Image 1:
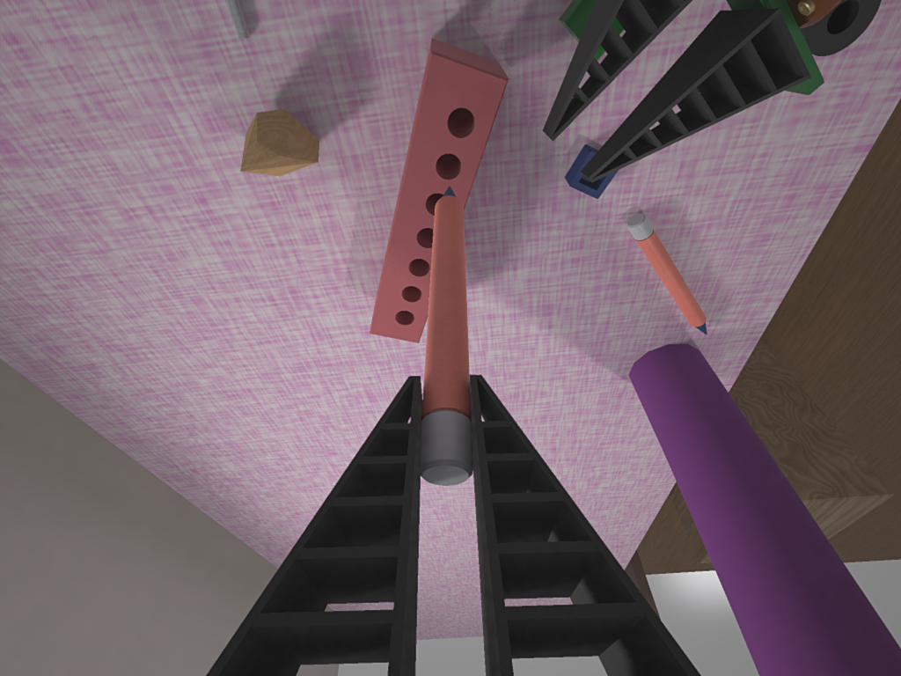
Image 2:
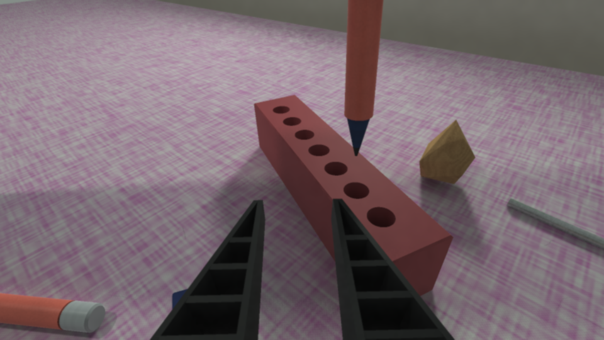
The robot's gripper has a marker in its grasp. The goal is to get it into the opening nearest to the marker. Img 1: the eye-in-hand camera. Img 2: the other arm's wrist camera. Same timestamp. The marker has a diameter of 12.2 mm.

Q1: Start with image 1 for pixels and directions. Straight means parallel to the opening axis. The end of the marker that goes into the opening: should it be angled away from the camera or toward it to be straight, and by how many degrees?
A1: Away from the camera, 3°
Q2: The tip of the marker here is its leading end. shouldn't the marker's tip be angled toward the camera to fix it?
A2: no
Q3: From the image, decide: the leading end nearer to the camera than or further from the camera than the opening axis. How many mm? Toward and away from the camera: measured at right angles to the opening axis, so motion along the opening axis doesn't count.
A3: 2 mm further
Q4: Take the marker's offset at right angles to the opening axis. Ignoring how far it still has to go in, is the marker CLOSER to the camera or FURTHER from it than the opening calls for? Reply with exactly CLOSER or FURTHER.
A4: FURTHER
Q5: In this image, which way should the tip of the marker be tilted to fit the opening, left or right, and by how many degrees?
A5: Left, 2 degrees
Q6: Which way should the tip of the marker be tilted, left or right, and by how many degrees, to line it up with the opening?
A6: Left, 2 degrees
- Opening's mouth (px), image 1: (448, 166)
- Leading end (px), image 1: (449, 187)
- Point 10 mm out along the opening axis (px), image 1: (448, 174)
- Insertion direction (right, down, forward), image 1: [-0.02, -0.69, 0.73]
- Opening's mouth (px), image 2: (356, 190)
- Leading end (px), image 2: (356, 155)
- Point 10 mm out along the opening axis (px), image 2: (357, 174)
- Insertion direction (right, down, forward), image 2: [0.03, 0.80, 0.60]
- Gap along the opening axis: 20 mm
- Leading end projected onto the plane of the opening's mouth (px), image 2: (353, 188)
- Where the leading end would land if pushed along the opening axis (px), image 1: (448, 171)
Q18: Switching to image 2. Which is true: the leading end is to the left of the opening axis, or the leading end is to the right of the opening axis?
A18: Left
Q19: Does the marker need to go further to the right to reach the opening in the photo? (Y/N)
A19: Y
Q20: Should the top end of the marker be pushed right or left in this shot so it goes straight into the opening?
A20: Right.
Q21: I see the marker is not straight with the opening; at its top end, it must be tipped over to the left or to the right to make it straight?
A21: It must be tipped to the right.
